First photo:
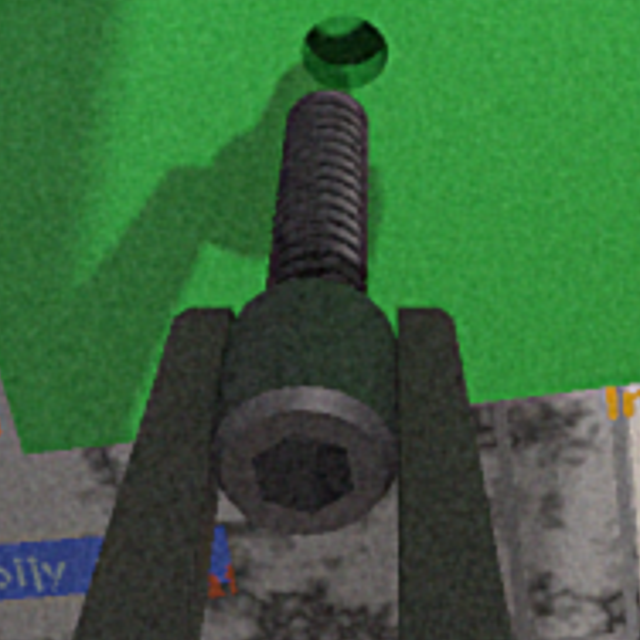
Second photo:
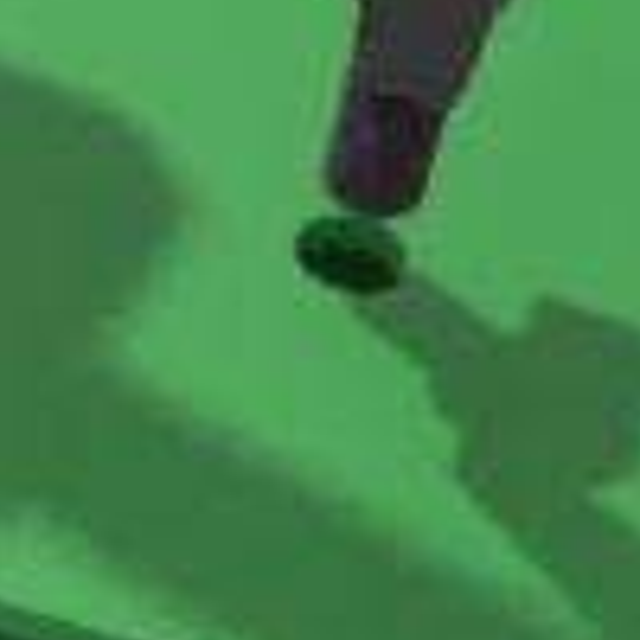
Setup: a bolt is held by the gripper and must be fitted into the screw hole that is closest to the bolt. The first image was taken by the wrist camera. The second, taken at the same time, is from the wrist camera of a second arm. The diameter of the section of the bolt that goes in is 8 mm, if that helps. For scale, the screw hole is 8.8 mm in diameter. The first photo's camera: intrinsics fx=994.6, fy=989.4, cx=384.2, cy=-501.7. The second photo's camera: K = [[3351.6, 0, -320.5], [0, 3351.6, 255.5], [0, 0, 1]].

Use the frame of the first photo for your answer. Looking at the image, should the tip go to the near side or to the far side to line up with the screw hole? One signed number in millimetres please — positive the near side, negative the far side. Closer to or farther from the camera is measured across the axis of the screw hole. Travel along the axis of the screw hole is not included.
0.5
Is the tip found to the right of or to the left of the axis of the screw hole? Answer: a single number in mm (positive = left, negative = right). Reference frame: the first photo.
1.2
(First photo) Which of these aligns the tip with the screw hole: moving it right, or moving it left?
right
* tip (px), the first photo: (327, 122)
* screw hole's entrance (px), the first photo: (344, 53)
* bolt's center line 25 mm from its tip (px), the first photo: (306, 425)
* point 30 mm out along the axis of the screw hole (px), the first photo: (327, 373)
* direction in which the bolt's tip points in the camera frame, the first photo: [0.00, -0.21, 0.98]
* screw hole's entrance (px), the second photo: (352, 253)
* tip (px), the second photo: (372, 186)
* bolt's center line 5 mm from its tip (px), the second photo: (385, 135)
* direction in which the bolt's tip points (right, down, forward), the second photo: [-0.05, 0.73, 0.68]
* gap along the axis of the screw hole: 8.0 mm
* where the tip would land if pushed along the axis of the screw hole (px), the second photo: (352, 265)
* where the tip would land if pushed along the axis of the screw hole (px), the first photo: (332, 57)
